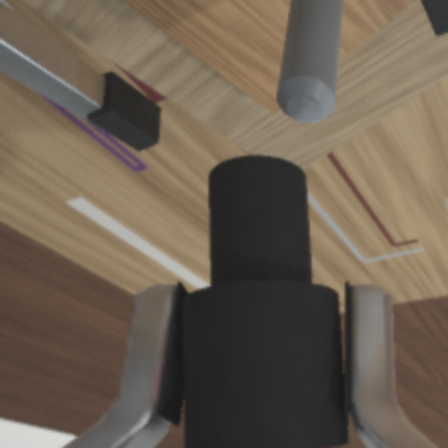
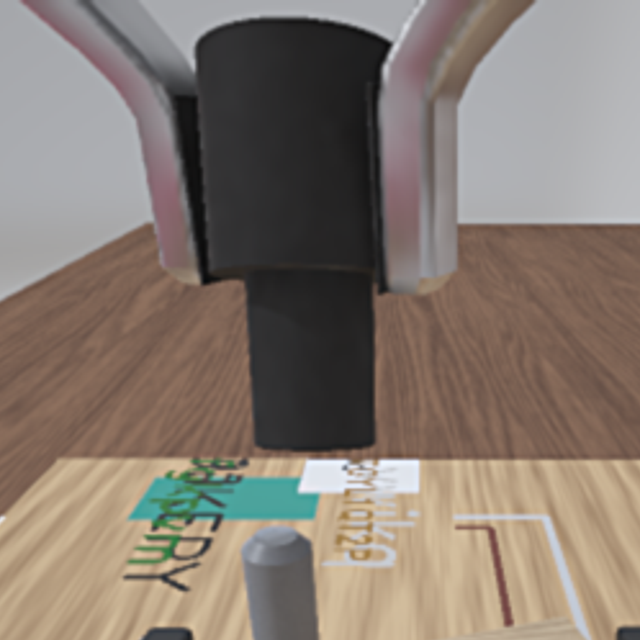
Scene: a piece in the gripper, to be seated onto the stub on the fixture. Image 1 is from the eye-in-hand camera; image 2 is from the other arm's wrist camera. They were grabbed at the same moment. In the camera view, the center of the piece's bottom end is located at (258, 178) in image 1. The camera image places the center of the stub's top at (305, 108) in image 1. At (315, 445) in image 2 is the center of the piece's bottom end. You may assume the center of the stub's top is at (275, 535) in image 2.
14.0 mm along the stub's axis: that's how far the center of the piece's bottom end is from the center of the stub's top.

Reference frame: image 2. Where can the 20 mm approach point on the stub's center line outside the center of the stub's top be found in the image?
(260, 397)
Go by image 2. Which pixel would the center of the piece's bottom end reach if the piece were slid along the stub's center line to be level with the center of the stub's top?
(322, 539)
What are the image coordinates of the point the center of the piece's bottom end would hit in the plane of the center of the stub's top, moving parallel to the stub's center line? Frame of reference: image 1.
(268, 115)
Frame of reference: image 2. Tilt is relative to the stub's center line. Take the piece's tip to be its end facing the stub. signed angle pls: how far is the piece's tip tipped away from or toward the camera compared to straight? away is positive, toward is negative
-15°
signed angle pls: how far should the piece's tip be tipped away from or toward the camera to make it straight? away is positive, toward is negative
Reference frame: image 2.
+15°
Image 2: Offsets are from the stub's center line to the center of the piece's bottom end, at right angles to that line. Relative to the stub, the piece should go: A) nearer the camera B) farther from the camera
B
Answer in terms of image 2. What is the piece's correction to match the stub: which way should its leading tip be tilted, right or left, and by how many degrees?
Right, 3 degrees
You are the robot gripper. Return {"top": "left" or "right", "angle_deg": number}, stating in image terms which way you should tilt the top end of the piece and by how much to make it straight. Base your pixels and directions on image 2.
{"top": "left", "angle_deg": 3}
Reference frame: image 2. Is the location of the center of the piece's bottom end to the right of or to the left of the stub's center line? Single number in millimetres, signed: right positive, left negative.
6.5
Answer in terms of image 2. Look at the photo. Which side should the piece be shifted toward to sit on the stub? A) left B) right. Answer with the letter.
A
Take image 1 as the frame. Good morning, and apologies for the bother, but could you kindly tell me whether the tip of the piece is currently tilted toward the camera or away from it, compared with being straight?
Toward
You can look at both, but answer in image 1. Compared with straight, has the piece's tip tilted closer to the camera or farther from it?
Closer to the camera.
